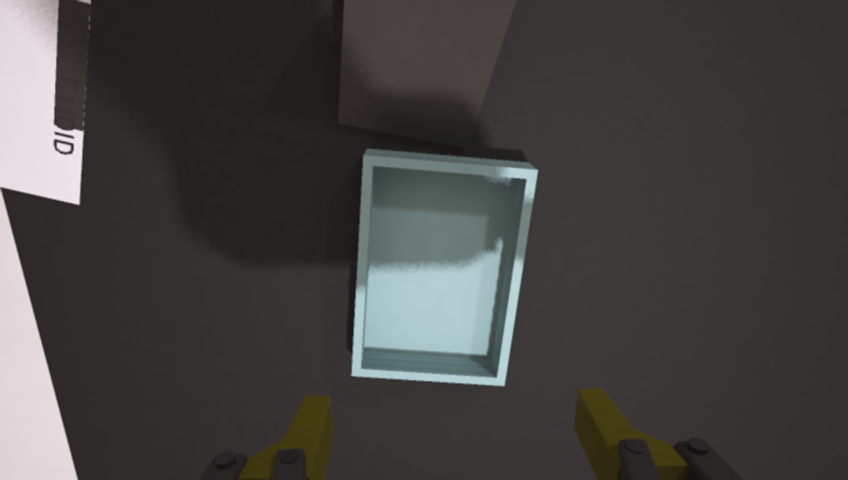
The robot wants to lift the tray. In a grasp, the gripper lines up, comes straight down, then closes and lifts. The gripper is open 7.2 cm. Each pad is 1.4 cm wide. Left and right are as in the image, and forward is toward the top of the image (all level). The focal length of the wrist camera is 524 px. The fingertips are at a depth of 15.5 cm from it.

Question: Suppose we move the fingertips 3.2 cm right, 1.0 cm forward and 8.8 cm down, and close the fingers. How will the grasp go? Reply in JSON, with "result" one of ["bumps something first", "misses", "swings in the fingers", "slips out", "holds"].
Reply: {"result": "holds"}

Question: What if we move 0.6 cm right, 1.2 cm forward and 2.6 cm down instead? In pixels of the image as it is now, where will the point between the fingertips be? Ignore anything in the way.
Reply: (466, 332)

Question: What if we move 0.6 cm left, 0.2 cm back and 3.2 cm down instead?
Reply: (431, 361)

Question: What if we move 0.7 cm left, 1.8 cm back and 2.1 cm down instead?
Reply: (429, 421)

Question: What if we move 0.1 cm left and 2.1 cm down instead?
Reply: (447, 373)
